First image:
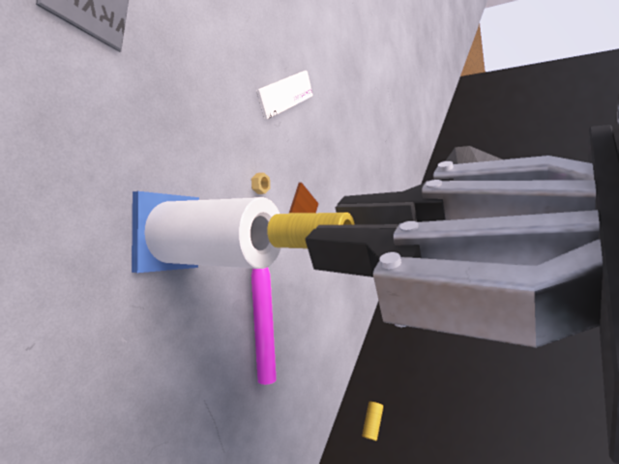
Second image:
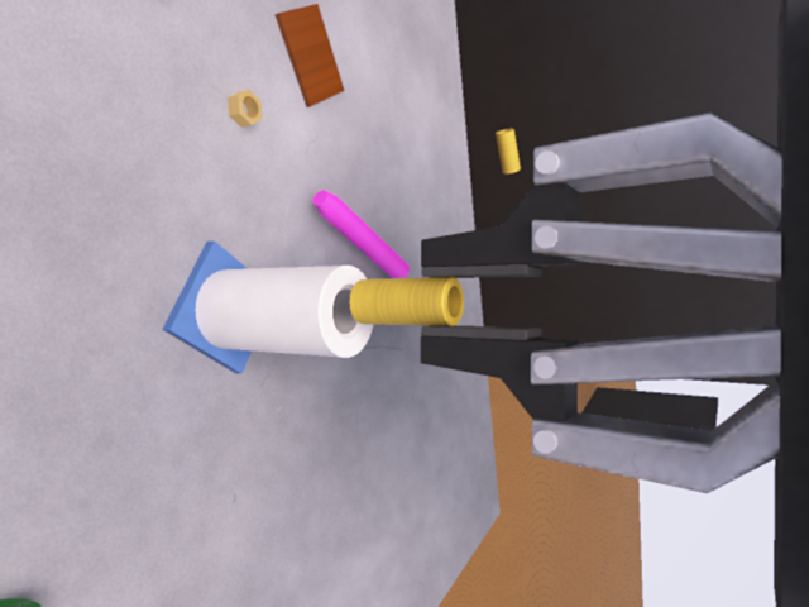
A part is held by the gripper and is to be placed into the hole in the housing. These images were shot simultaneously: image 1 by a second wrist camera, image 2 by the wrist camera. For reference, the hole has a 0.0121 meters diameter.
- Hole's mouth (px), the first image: (263, 233)
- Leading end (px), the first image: (277, 230)
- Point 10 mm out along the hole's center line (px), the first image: (287, 233)
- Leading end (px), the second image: (363, 301)
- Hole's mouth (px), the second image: (349, 311)
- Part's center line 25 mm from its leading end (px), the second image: (448, 301)
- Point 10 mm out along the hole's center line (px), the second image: (381, 311)
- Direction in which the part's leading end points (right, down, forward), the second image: [-0.86, 0.00, 0.51]
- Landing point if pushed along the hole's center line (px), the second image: (350, 301)
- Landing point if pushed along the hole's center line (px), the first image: (267, 230)
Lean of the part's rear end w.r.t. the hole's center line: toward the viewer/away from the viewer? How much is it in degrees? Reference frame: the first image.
Away, 0.4 degrees
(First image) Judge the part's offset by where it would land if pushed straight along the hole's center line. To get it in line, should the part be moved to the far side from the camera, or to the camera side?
To the camera side, 2.5 mm.
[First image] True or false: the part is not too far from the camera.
False
